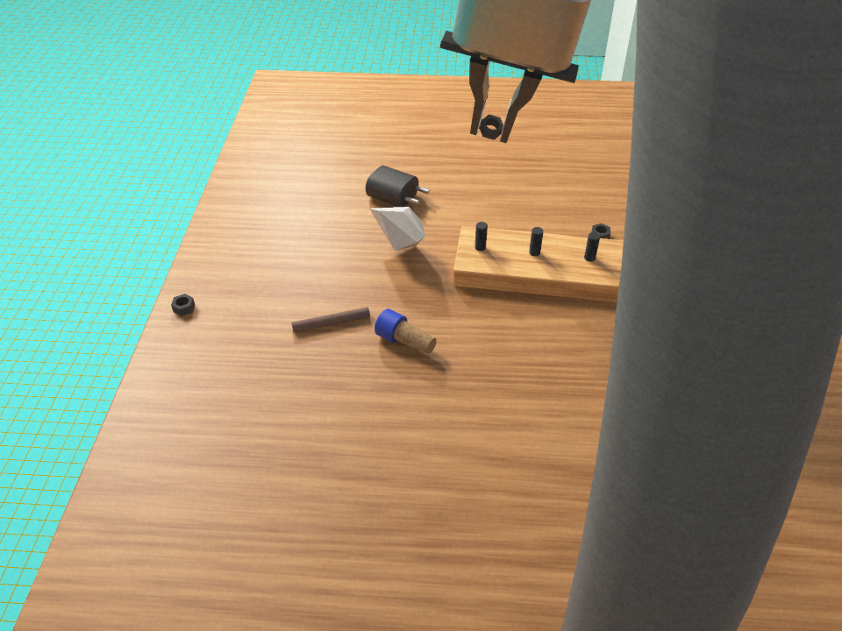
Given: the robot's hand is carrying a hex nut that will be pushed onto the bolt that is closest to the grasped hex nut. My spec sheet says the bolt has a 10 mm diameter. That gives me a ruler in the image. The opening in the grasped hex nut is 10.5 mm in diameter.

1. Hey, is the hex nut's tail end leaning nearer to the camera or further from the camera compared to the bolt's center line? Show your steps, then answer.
If it were straight, the hex nut would be seen about 58° from end-on
It's seen about 39° from end-on
Its tail end leans 58 - 39 = 19° nearer to the camera, so its leading end points further from the camera
So: Nearer
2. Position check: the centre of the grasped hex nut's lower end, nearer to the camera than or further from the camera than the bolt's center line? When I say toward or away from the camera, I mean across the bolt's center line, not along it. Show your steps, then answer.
Leading end at (490, 130), bolt at (481, 225)
Gap along the axis ≈ 81.8 mm
Pushed straight on, it lands at (484, 214)
Its miss has a component of 10.8 px further from the camera
Scale that way ≈ 0.74 px/mm
Offset = 10.8 / 0.74 = 14.6 mm
So: Further
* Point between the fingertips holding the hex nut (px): (490, 130)
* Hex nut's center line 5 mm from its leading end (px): (491, 126)
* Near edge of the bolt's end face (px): (481, 228)
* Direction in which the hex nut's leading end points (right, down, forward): [-0.13, 0.41, 0.90]
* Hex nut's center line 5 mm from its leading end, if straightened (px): (490, 125)
